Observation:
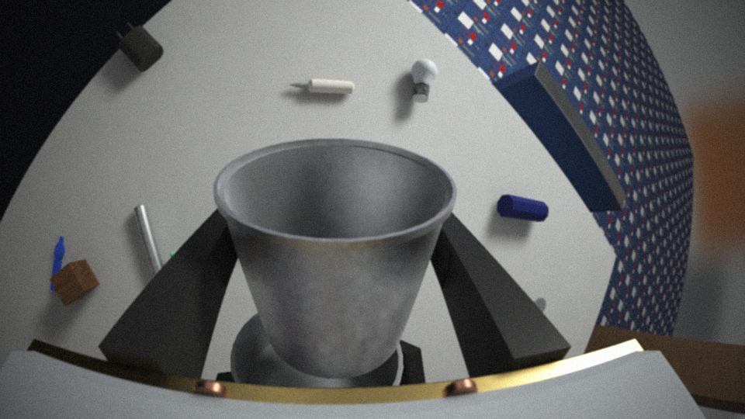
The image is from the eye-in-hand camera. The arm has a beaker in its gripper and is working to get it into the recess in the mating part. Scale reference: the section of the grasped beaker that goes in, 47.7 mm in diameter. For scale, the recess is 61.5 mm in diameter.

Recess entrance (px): (316,352)
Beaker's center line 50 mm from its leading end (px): (334,194)
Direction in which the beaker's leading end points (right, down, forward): [-0.07, 0.87, 0.48]
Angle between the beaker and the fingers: 90°
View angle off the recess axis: 37°
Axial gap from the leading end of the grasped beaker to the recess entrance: 14 mm
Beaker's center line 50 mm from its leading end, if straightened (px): (339,192)
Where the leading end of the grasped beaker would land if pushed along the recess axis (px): (333,345)

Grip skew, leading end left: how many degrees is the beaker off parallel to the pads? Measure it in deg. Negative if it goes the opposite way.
0

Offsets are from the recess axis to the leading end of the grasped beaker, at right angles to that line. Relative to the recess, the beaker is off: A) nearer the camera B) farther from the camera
B

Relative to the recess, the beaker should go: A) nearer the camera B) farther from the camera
A

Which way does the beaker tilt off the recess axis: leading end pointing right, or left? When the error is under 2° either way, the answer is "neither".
neither

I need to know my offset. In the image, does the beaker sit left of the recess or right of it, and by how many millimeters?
Right of it, 7 mm

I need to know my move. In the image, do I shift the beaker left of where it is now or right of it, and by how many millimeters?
Left of it, 7 mm
